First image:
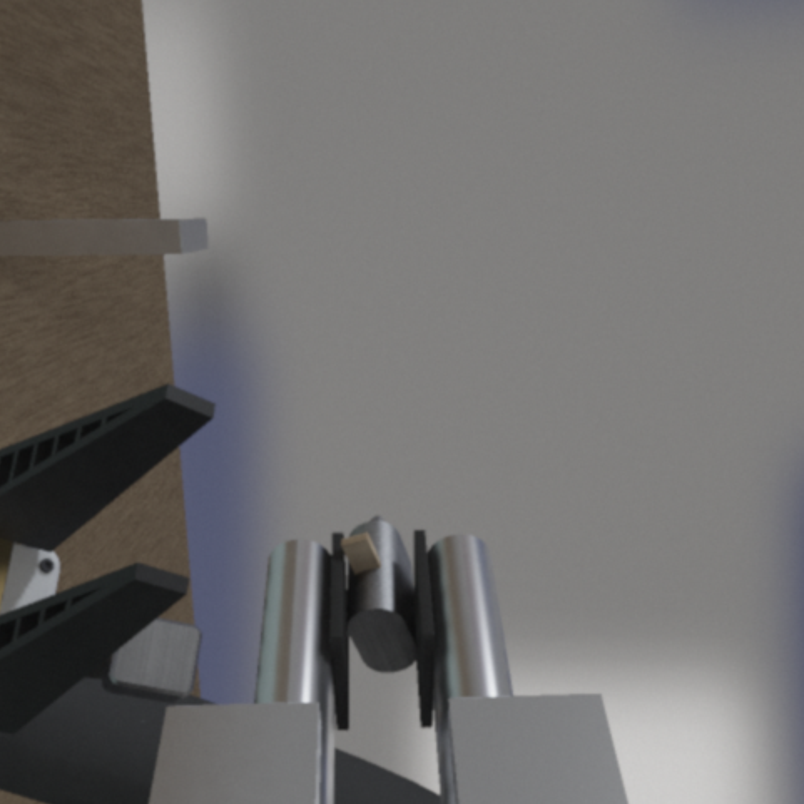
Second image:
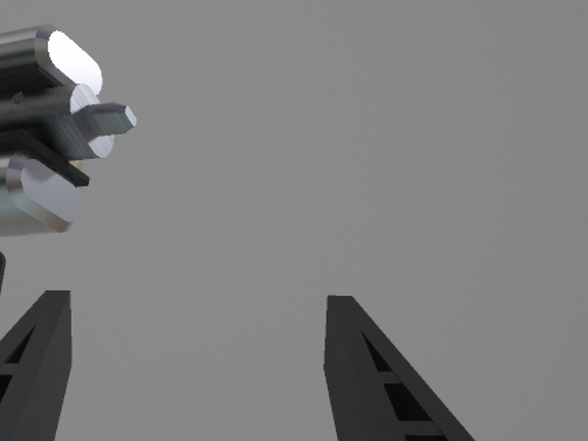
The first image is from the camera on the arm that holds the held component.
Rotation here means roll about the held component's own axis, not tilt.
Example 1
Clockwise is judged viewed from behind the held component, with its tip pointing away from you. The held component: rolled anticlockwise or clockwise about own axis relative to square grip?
anticlockwise
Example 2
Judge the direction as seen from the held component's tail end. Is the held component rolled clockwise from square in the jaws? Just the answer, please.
no
